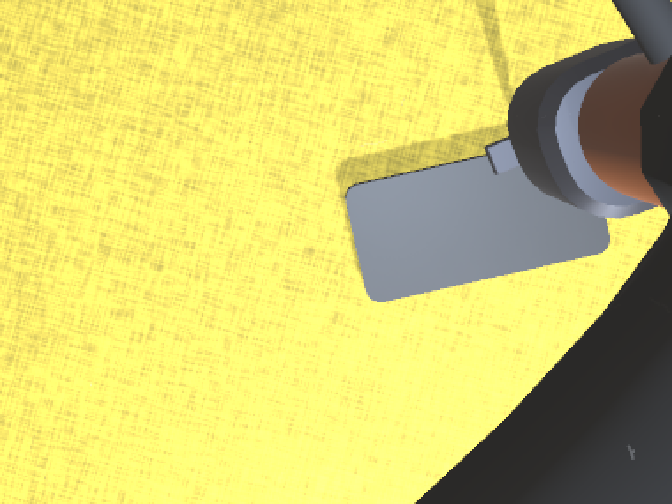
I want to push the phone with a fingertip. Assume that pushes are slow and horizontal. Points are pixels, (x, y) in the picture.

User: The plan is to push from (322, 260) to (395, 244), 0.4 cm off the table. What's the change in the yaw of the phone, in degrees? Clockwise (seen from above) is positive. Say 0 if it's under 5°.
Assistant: 0
